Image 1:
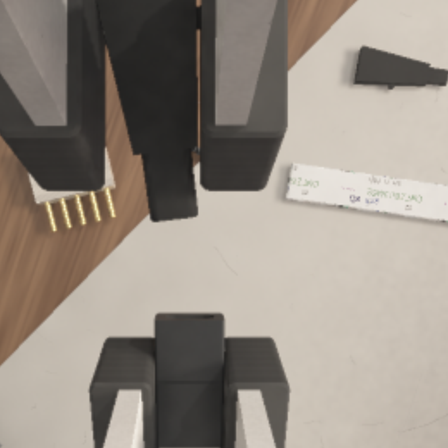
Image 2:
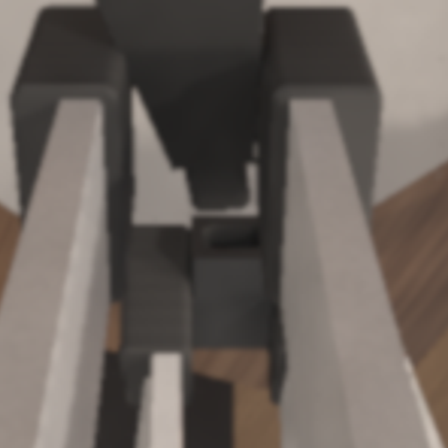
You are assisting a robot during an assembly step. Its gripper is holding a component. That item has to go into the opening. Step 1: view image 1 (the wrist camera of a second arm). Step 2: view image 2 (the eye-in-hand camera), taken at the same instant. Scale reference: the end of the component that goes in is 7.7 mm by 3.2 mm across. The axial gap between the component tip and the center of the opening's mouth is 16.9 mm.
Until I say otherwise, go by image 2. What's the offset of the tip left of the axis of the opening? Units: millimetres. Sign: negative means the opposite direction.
1.9

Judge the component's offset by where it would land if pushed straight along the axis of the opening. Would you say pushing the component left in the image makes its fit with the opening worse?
Yes

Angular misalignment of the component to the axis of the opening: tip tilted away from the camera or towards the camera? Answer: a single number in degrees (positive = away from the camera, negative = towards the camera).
8

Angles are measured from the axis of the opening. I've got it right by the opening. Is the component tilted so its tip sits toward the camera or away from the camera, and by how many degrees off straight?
Tip away from the camera, 8°

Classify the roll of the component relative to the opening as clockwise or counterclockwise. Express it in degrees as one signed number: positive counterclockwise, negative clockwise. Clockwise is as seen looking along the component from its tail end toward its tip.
0

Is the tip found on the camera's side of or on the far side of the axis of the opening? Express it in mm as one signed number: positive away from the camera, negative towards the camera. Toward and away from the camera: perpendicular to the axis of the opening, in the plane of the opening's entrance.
-7.7

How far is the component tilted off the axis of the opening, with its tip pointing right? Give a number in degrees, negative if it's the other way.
6

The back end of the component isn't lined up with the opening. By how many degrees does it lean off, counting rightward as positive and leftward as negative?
-6°
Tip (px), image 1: [174, 218]
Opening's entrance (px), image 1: [189, 316]
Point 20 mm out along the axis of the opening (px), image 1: [189, 199]
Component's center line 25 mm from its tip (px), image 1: [152, 38]
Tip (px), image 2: [221, 200]
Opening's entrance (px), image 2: [234, 235]
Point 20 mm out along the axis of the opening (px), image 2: [238, 140]
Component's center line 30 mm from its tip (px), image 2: [192, 48]
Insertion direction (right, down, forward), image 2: [0.00, 0.72, 0.70]
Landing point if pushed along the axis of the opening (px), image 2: [219, 280]
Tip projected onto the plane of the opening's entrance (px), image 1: [175, 323]
